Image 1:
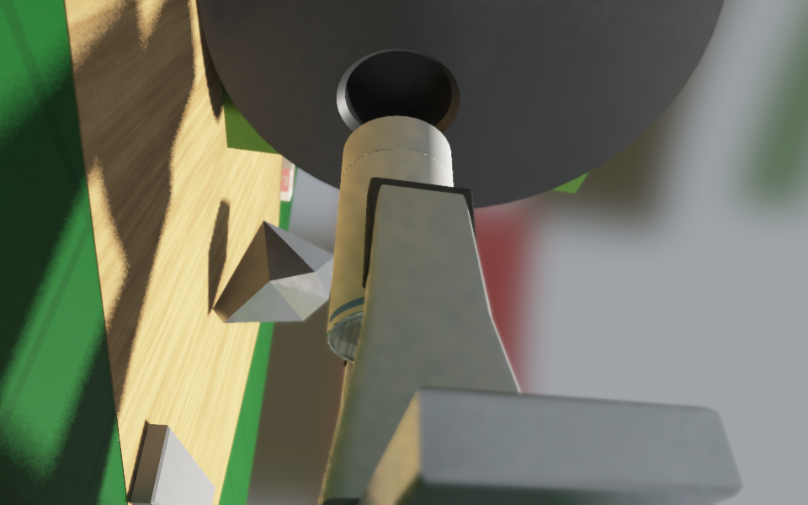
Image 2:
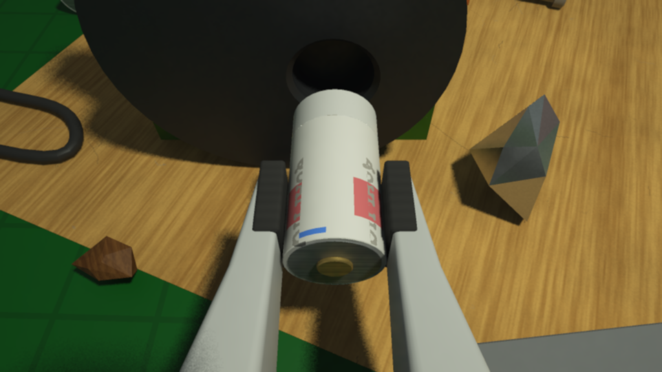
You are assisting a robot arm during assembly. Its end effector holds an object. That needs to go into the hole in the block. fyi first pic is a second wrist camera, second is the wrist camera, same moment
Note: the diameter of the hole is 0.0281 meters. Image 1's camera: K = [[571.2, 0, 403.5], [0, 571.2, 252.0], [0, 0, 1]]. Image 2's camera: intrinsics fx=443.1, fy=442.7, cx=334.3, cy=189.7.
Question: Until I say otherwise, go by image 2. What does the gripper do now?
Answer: It's lined up and straight, so guide it straight in.
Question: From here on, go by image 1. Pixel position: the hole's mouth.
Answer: (398, 102)
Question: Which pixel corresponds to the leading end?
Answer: (397, 156)
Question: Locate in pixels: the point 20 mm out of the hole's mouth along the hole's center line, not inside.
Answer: (397, 157)
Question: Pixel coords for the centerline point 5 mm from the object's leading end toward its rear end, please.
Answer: (397, 171)
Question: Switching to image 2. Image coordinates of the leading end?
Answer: (334, 120)
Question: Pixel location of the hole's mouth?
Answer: (333, 79)
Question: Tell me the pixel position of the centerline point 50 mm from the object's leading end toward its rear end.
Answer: (334, 264)
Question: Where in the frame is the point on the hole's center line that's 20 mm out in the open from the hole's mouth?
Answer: (333, 121)
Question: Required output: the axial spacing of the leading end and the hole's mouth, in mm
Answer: 19.3 mm
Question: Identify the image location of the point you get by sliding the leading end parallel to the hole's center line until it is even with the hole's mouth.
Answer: (334, 79)
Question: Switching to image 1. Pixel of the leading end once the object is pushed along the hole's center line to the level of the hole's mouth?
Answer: (397, 104)
